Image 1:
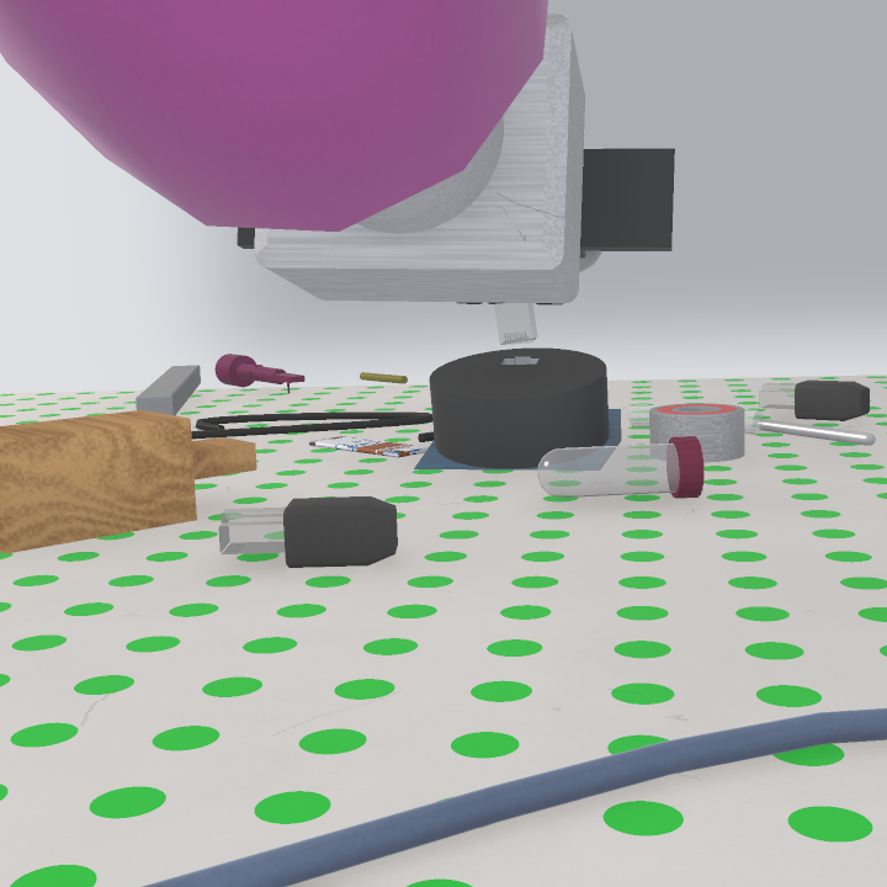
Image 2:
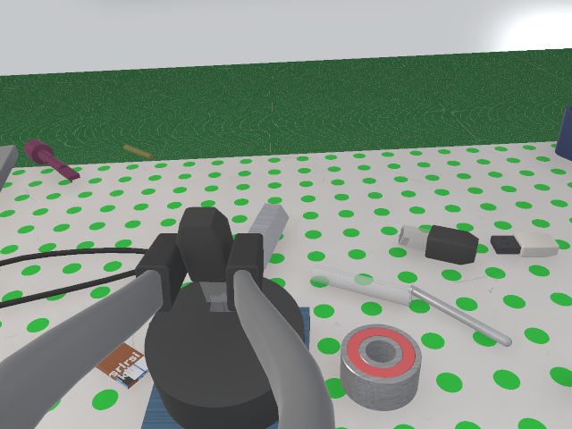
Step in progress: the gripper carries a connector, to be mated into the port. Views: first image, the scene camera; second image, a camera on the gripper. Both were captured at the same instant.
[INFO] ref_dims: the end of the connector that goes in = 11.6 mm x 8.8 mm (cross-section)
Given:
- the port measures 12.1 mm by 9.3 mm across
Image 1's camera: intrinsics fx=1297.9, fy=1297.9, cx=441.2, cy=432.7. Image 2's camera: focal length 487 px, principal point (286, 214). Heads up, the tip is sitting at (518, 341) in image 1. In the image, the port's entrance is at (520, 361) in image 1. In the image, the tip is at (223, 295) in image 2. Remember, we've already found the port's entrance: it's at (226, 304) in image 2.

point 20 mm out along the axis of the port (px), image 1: (516, 304)
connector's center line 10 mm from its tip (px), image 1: (514, 312)
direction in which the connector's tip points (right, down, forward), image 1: [0.16, 0.94, 0.31]
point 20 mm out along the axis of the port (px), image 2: (218, 269)
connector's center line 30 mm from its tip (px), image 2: (204, 237)
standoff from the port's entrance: 7.6 mm
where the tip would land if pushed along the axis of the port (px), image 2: (226, 308)
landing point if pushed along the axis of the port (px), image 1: (520, 363)
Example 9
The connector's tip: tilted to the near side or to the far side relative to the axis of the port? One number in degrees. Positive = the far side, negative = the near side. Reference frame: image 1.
-1
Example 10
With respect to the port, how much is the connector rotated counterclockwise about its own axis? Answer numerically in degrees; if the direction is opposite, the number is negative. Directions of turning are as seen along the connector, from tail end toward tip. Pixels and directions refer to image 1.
-4
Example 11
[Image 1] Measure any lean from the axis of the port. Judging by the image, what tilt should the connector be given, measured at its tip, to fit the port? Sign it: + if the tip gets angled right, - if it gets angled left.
-4°
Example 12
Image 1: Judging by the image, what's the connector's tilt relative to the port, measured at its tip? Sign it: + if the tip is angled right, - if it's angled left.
4°
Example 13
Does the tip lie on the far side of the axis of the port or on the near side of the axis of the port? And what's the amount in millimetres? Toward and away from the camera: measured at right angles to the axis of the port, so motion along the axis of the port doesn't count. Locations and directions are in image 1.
near side, 1.9 mm
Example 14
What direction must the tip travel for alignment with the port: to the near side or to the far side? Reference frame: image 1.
far side
